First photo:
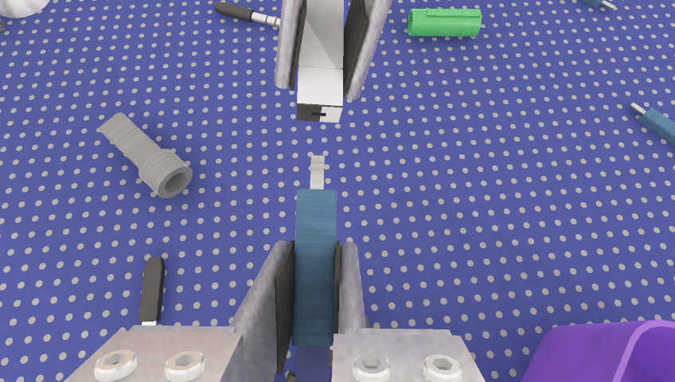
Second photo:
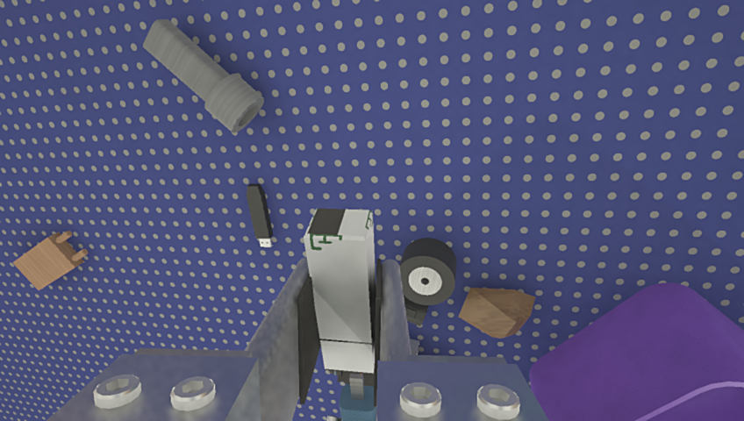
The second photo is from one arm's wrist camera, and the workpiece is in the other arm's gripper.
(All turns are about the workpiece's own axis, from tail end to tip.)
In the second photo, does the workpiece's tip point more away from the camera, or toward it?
toward
